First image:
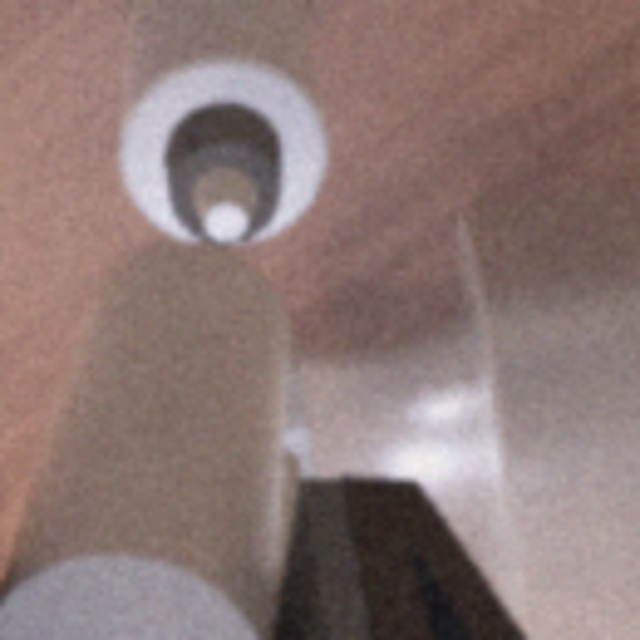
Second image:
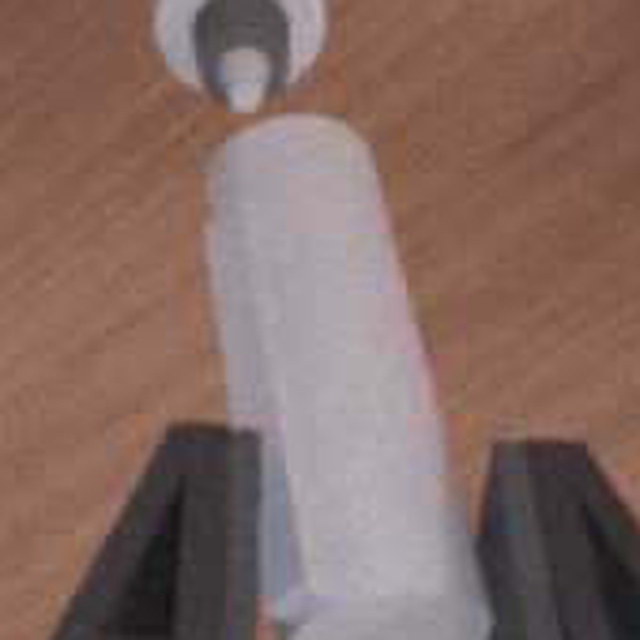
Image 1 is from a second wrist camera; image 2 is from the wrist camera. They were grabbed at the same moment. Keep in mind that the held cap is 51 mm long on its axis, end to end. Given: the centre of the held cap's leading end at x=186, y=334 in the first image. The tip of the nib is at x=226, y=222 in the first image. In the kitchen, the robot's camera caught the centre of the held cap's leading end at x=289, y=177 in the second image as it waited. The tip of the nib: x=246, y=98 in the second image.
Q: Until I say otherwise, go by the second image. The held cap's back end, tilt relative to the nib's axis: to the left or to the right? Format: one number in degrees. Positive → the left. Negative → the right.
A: -4
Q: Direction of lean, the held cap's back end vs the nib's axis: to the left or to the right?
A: Right
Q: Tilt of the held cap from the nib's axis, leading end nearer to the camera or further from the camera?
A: Nearer
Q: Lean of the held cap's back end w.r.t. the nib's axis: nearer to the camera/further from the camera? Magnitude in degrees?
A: Further, 7°
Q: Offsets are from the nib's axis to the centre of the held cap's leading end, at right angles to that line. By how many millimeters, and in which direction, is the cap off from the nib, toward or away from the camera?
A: 1.5 mm toward the camera
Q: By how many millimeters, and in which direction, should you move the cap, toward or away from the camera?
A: 1.5 mm away from the camera
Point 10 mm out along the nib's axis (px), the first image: x=228, y=277
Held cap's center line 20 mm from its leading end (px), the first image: x=166, y=443
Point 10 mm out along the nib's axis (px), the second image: x=251, y=154
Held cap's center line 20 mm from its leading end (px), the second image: x=322, y=334
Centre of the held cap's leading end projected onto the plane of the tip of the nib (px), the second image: x=278, y=82
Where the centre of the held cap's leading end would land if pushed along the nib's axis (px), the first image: x=186, y=240
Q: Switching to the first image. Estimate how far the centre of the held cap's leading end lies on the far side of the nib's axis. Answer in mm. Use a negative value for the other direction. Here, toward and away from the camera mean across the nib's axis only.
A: +1.6
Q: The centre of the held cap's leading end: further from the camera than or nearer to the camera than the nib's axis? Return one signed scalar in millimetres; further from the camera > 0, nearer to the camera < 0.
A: +1.6
